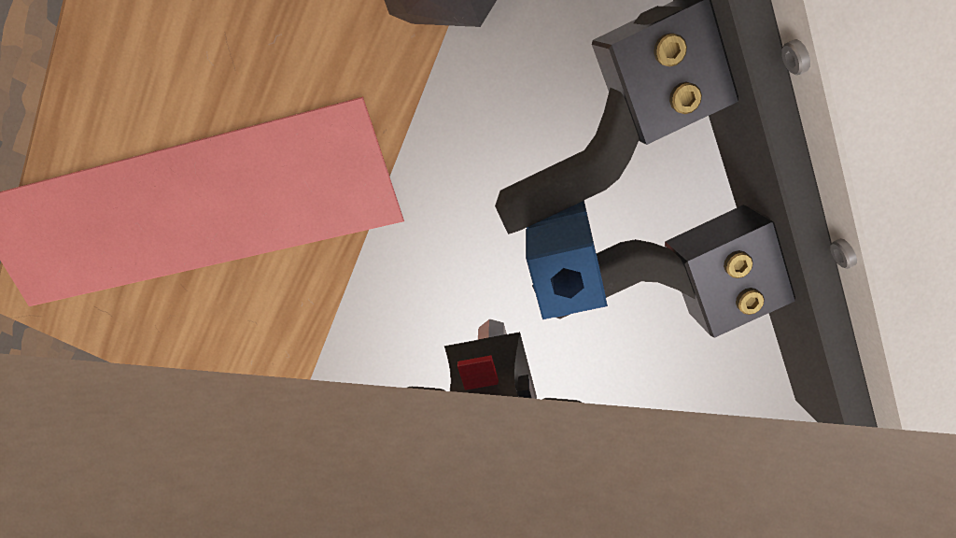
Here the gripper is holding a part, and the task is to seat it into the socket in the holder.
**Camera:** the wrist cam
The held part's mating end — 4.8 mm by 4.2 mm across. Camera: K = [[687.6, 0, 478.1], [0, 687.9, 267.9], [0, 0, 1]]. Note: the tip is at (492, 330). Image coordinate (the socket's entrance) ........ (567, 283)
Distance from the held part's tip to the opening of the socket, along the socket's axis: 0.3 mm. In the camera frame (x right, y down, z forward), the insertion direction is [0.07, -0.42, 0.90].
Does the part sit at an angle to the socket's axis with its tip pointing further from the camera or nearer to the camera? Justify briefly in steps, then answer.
If it were straight, the part would be seen about 30° from end-on
It's seen about 33° from end-on
Its rear end leans 33 - 30 = 3° further from the camera, so its tip points nearer to the camera
So: nearer
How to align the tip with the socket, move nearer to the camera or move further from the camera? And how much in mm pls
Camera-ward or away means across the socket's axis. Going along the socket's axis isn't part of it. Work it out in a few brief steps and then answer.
Tip at (492, 330), socket at (567, 283)
Gap along the axis ≈ 0.3 mm
Pushed straight in, it lands at (492, 329)
Its miss has a component of 46.5 px further from the camera
Scale that way ≈ 5.6 px/mm
Offset = 46.5 / 5.6 = 8.3 mm
So: 8.3 mm nearer
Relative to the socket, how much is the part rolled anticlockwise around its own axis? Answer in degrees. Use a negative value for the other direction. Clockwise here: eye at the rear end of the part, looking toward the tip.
-2
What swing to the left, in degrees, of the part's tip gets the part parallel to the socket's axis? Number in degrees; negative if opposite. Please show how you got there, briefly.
Tip at (492, 330)
10 mm back along its center line: (491, 367)
If it were straight, that would be at (489, 364)
The difference has a component of 1.8 px to the right
At about 6.78 px/mm, that's 1.8 / 6.78 = 0.3 mm
Its rear end leans asin(0.3 / 10) = 2° that way, so its tip points to the left
So: -2
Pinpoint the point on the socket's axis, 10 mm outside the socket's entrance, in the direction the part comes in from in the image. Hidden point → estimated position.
(570, 314)
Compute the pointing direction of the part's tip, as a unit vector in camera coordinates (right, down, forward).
[0.04, -0.47, 0.88]
